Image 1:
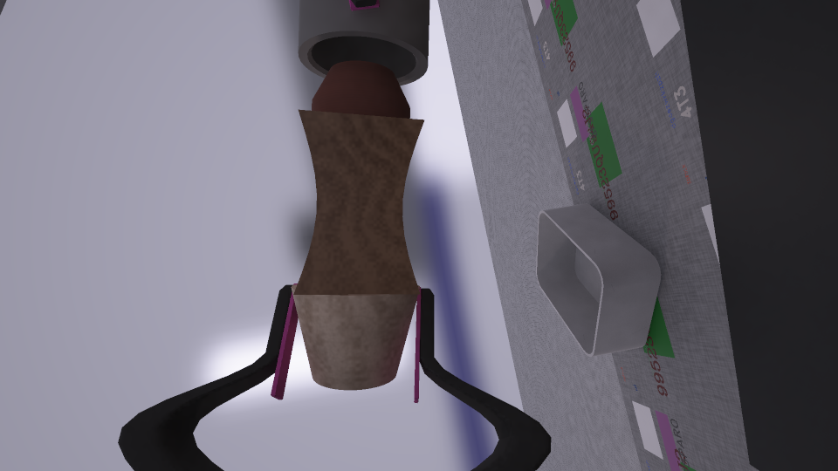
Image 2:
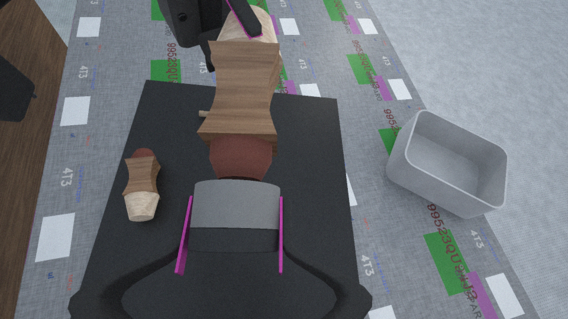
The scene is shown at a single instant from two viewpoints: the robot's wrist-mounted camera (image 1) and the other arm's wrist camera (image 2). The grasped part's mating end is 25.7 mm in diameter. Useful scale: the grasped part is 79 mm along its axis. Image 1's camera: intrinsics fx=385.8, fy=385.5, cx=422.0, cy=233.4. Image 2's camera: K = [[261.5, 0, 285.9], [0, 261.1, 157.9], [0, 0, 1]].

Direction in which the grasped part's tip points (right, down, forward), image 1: [0.02, -1.00, 0.00]
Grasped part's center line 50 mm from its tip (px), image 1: (358, 263)
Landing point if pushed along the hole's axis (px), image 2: (239, 187)
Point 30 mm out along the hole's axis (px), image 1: (361, 177)
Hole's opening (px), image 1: (364, 64)
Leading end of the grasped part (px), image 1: (362, 75)
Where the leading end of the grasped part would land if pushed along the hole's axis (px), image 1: (363, 64)
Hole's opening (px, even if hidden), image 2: (238, 187)
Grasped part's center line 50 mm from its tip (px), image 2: (246, 74)
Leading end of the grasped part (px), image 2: (239, 180)
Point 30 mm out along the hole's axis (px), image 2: (243, 120)
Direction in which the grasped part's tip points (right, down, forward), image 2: [-0.01, 0.96, -0.29]
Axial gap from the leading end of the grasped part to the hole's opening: 0.0029 m
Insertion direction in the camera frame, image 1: [0.03, -1.00, 0.00]
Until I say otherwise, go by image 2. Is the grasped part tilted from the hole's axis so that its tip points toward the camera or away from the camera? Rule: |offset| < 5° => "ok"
ok
